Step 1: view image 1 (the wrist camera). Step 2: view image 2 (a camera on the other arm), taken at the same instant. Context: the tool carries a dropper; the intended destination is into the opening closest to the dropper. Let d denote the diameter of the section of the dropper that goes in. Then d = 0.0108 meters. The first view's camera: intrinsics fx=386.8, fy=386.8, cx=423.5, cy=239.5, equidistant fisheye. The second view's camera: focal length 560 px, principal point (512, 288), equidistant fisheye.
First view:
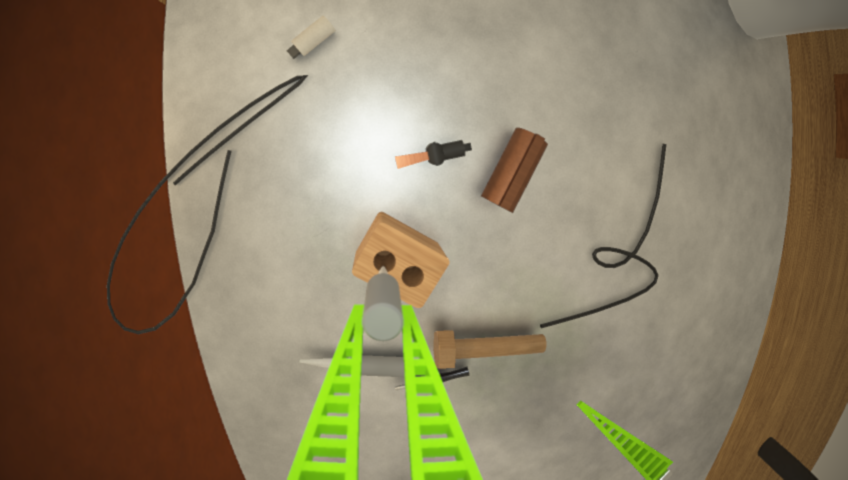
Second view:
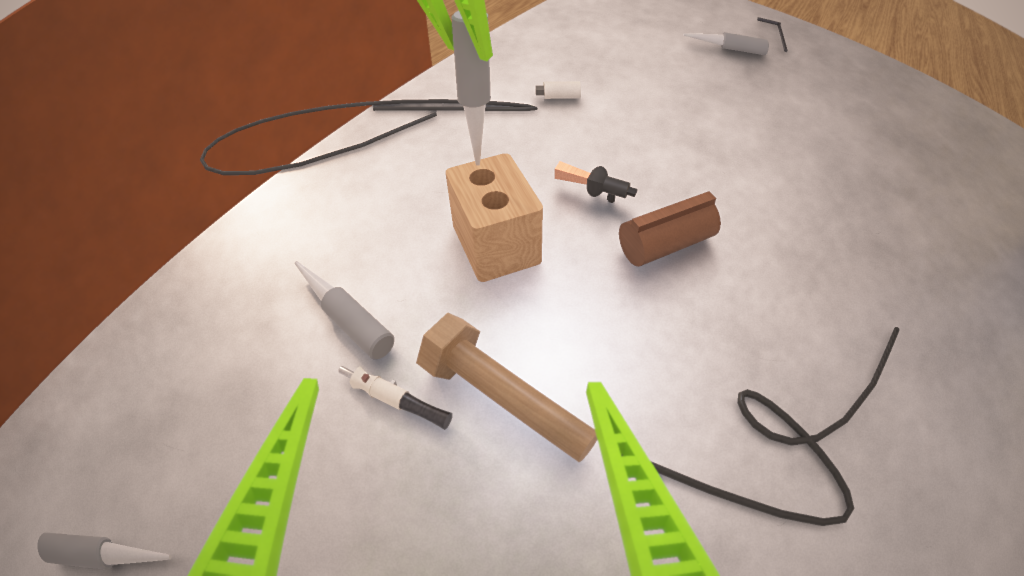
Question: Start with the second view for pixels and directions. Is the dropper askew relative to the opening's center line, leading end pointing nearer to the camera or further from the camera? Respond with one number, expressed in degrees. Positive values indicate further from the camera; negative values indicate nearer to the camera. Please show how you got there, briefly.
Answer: If it were straight, the dropper would be seen about 51° from end-on
It's seen about 54° from end-on
Its back end leans 54 - 51 = 3° further from the camera, so its leading end points nearer to the camera
=> -3

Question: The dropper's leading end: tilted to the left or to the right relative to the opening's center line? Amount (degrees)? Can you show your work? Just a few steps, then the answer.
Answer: Leading end at (477, 164)
50 mm back along its center line: (472, 74)
If it were straight, that would be at (470, 77)
The difference has a component of 2.5 px to the right
At about 2.26 px/mm, that's 2.5 / 2.26 = 1.1 mm
Its back end leans asin(1.1 / 50) = 1° that way, so its leading end points to the left
=> 1 degree left

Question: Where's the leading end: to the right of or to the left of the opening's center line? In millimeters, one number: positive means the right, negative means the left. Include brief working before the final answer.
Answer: Leading end at (477, 164), opening at (482, 177)
Gap along the axis ≈ 8.8 mm
Pushed straight in, it lands at (479, 177)
Its miss has a component of 3.2 px to the left
Scale that way ≈ 1.97 px/mm
Offset = 3.2 / 1.97 = 1.6 mm
=> -1.6
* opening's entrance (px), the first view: (384, 261)
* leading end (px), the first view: (383, 268)
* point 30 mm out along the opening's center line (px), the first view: (385, 278)
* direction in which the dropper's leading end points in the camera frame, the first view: [-0.10, -0.18, 0.98]
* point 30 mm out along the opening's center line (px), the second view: (478, 129)
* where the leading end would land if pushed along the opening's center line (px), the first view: (382, 263)
